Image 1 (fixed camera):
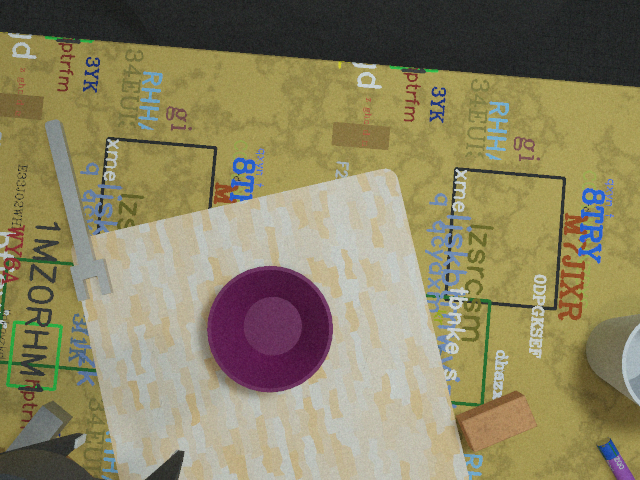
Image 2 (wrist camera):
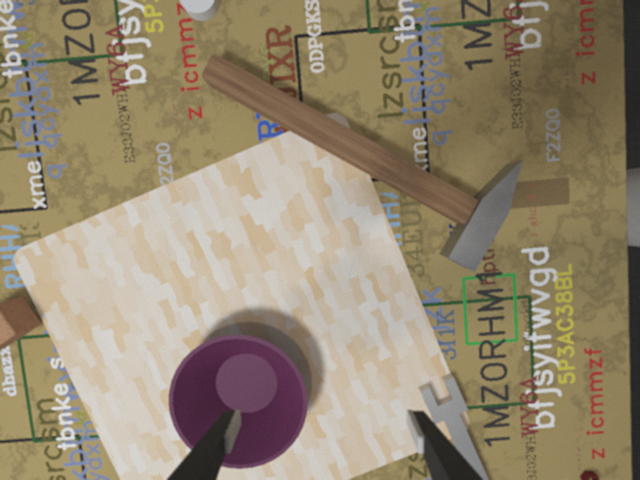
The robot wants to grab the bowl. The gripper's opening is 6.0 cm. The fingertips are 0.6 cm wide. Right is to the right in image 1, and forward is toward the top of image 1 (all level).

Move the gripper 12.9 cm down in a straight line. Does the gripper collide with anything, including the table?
No.
